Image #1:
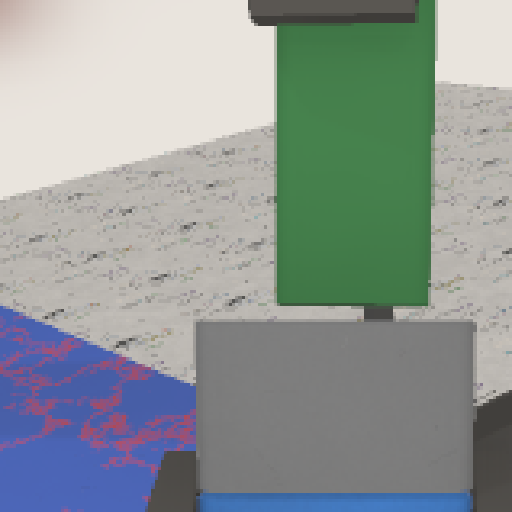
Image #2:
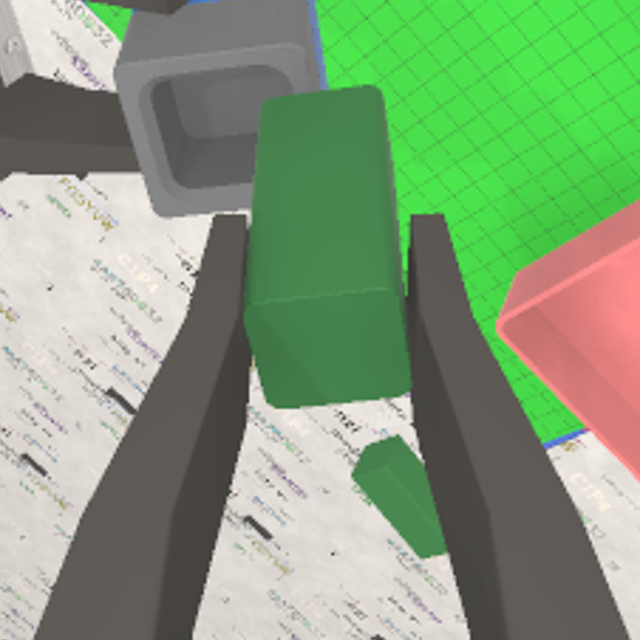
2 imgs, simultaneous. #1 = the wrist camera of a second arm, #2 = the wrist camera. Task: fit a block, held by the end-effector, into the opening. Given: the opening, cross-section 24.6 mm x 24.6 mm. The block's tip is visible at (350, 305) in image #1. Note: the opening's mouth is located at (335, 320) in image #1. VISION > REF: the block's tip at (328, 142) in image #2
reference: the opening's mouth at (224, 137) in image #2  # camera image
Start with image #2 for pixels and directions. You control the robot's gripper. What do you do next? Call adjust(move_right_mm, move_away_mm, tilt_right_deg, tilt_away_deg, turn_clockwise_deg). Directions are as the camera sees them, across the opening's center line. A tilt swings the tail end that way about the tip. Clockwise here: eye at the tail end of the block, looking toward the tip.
adjust(-19.4, 1.9, 0, -1, 1)
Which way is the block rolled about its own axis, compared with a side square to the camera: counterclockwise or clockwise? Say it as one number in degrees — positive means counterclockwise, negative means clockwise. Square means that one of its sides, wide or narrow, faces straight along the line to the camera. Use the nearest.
9
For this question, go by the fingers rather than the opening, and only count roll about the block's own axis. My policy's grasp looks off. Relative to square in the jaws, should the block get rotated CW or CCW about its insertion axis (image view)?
CW
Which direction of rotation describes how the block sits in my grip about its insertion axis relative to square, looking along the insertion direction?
Counterclockwise
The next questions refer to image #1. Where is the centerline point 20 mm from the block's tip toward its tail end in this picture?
(352, 170)
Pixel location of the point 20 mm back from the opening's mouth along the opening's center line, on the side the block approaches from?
(335, 169)
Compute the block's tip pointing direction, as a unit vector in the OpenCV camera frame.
[-0.01, 0.99, 0.16]
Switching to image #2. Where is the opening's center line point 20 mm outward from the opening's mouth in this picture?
(215, 199)
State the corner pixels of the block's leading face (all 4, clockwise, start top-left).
(257, 98), (381, 82), (396, 183), (279, 198)
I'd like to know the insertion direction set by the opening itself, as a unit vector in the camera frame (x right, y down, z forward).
[0.00, -0.64, 0.77]
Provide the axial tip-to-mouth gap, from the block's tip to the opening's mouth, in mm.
2.3
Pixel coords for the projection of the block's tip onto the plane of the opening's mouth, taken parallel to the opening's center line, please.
(328, 136)
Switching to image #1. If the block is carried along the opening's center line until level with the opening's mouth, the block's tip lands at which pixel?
(350, 320)
